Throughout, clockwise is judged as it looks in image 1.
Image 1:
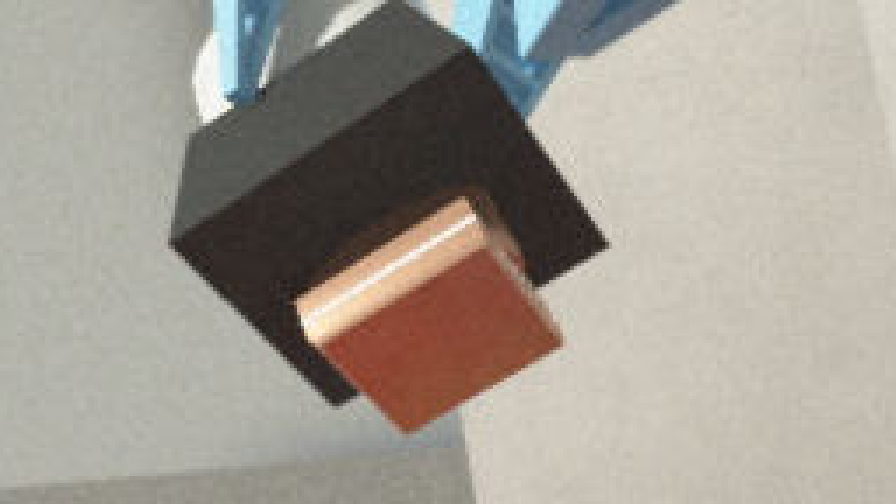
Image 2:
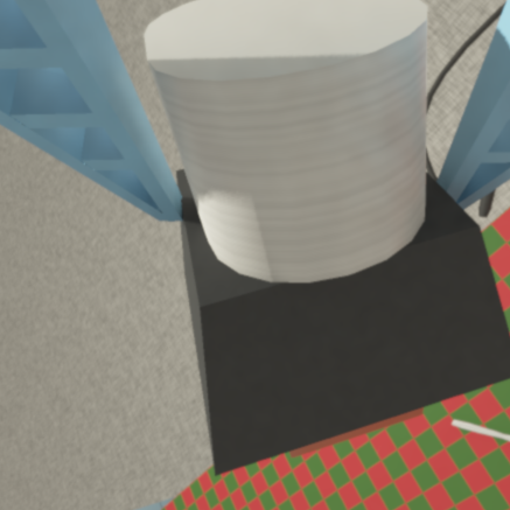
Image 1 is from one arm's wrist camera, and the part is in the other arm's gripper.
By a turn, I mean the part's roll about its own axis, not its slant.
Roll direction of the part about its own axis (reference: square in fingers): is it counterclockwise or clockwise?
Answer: clockwise
